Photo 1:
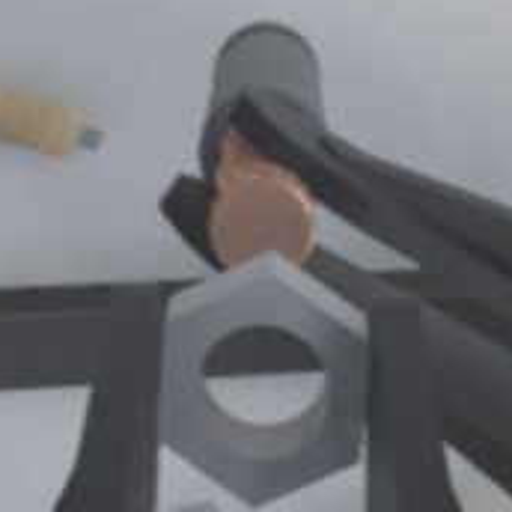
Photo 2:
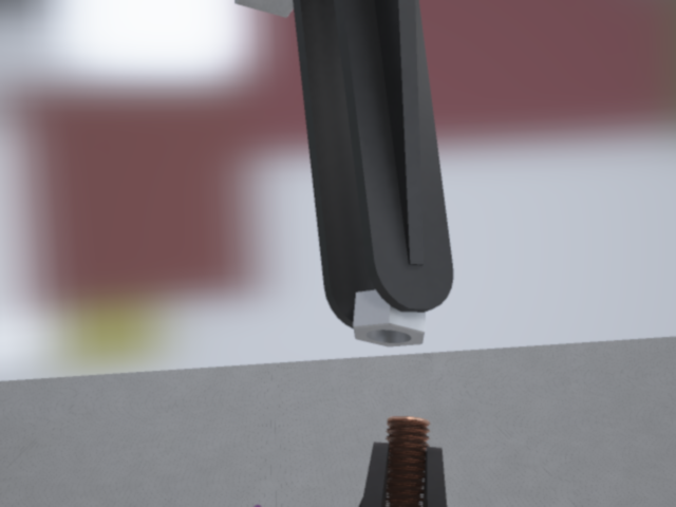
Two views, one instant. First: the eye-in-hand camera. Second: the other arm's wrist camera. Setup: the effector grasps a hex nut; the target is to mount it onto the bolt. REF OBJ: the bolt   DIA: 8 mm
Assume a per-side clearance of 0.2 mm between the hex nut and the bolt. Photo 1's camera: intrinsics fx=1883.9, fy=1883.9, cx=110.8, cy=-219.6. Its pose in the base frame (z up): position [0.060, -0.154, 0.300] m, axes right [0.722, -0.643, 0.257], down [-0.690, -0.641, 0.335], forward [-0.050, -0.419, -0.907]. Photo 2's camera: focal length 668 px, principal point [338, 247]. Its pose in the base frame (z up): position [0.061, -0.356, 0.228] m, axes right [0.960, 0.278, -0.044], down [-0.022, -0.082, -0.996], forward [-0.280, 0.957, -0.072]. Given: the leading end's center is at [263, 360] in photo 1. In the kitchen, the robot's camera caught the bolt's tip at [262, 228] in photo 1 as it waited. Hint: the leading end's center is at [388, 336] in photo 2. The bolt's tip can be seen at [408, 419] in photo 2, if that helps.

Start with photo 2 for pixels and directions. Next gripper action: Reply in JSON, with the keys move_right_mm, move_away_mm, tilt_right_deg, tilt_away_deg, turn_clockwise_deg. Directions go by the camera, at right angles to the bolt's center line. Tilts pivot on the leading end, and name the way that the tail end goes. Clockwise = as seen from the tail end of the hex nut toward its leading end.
{"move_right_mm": 4.5, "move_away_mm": 3.3, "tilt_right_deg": 0, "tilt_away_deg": 0, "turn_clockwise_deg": 0}
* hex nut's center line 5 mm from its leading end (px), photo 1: [263, 383]
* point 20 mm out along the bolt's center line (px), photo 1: [260, 298]
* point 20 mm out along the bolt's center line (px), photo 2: [414, 313]
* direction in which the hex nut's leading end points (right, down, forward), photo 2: [-0.10, 0.91, -0.40]
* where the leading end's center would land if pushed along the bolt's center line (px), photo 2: [383, 414]
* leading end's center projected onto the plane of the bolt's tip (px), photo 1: [264, 305]
